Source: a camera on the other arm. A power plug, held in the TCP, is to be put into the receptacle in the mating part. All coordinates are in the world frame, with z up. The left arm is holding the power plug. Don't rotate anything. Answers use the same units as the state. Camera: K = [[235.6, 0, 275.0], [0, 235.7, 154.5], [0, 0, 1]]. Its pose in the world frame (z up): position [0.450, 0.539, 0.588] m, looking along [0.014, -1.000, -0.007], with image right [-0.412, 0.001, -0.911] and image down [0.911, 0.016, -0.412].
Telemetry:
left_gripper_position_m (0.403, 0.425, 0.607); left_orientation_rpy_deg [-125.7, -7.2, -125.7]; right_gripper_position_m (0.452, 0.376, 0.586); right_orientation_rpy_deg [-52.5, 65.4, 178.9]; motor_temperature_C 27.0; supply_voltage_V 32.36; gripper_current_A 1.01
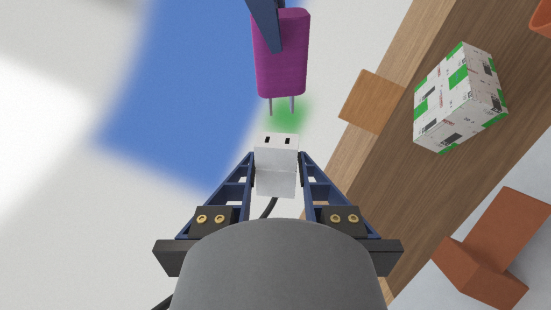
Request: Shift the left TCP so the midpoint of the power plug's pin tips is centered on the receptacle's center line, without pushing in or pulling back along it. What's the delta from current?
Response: (0.003, 0.004, 0.001)
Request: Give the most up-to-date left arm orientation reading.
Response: [-125.7, -7.2, -125.7]
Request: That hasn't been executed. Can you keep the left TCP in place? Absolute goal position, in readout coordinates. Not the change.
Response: (0.403, 0.425, 0.607)
